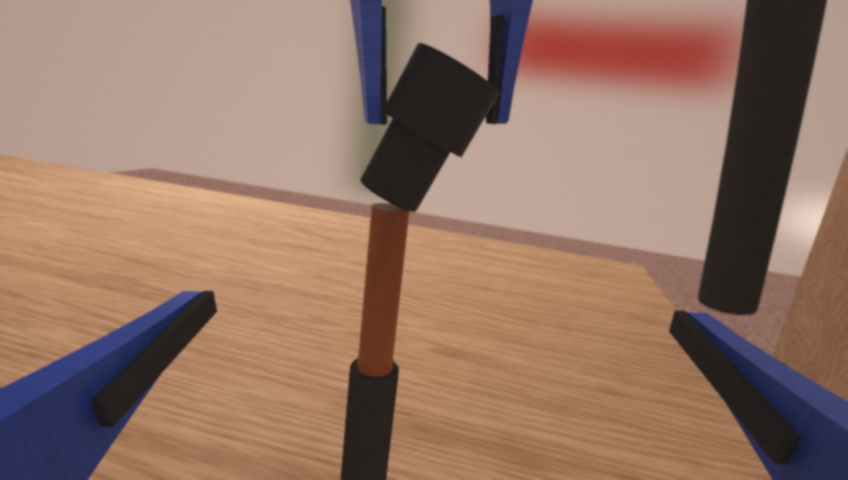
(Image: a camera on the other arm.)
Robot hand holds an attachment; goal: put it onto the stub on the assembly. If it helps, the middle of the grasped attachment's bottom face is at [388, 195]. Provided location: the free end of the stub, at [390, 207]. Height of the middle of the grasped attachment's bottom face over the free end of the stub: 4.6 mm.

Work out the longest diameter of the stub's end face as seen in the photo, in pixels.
39 px

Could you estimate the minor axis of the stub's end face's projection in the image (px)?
8 px

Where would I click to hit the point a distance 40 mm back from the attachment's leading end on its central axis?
[444, 95]

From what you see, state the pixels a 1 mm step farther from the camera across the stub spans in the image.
0.5

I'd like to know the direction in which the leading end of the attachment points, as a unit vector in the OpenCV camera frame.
[-0.50, 0.84, 0.23]

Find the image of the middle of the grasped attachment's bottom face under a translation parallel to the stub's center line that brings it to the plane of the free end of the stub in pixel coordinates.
[387, 207]

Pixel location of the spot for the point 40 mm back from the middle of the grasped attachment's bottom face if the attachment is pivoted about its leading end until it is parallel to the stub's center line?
[399, 79]

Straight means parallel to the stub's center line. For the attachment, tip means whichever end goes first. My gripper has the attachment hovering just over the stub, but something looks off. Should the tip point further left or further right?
Further right.

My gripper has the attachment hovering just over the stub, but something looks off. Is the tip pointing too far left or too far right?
Too far left.

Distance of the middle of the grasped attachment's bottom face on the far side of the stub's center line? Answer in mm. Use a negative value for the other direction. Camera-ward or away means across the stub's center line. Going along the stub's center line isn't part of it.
-1.5

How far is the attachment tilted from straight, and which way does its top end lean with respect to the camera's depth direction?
2 degrees, top end toward the camera

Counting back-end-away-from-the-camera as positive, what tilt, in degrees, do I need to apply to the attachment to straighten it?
2 degrees

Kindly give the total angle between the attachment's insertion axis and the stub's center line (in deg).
23°
